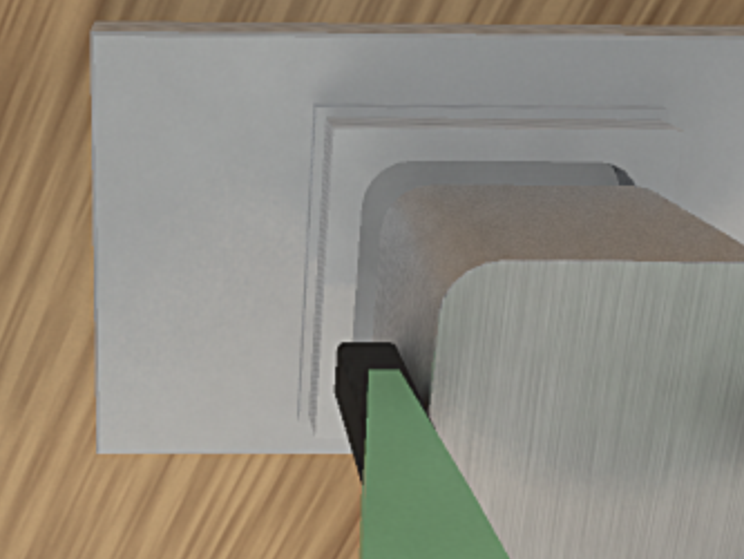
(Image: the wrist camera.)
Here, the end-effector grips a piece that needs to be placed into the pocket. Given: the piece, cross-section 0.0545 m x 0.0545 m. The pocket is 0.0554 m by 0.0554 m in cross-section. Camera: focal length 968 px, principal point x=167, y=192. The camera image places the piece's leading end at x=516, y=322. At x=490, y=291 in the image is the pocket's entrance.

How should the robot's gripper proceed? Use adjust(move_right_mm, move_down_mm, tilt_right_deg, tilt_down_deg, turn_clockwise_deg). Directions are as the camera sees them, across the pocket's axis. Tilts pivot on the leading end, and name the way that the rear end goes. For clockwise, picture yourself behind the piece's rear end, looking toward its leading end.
adjust(-0.2, -0.2, 0, 0, 0)
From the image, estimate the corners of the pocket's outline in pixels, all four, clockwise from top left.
x=364, y=160, x=645, y=162, x=606, y=412, x=347, y=411
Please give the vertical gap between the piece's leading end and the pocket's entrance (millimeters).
14.4
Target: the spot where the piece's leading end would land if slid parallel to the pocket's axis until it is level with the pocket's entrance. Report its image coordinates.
x=491, y=292
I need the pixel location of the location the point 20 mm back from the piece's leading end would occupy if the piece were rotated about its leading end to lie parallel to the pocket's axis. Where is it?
x=557, y=371
